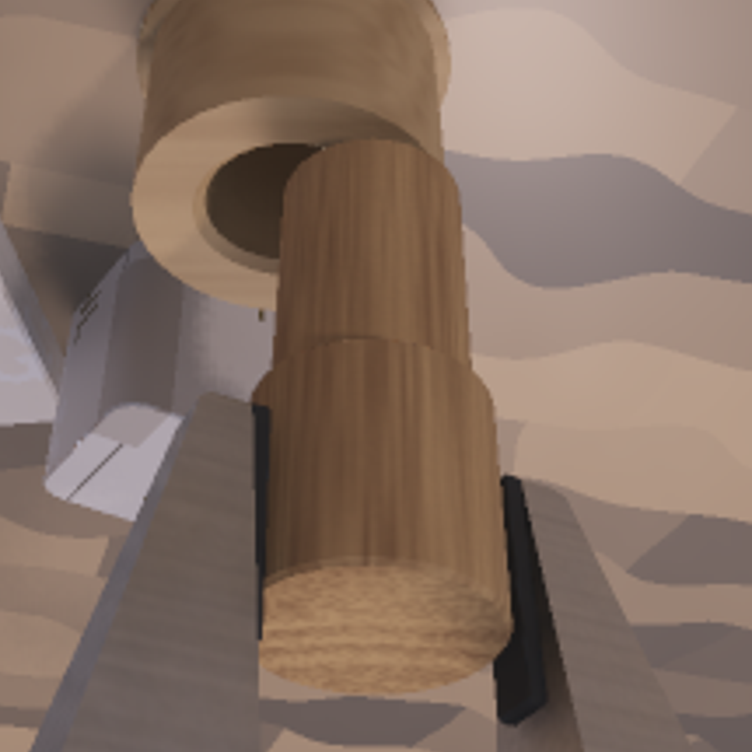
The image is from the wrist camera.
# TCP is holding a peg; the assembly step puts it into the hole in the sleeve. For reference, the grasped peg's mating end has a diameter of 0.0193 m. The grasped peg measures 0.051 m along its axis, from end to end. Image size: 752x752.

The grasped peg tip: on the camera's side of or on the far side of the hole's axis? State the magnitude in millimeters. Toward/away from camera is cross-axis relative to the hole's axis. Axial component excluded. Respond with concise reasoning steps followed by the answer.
Leading end at (371, 191), hole at (290, 212)
Gap along the axis ≈ 1.9 mm
Pushed straight in, it lands at (371, 178)
Its miss has a component of 33.9 px towards the camera
Scale that way ≈ 6.08 px/mm
Offset = 33.9 / 6.08 = 5.6 mm
So: 5.6 mm to the camera's side
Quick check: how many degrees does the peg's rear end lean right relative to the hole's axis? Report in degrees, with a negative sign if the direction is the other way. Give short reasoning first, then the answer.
Leading end at (371, 191)
50 mm back along its center line: (370, 623)
If it were straight, that would be at (388, 630)
The difference has a component of 17.7 px left
At about 12.17 px/mm, that's 17.7 / 12.17 = 1.5 mm
Its rear end leans asin(1.5 / 50) = 2° that way, so its leading end points right
So: -2
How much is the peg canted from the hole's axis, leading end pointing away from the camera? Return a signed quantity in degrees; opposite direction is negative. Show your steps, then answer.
If it were straight, the peg would be seen about 46° from end-on
It's seen about 45° from end-on
Its rear end leans 46 - 45 = 1° towards the camera, so its leading end points away from the camera
So: +1
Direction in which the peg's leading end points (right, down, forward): [0.02, -0.67, 0.74]
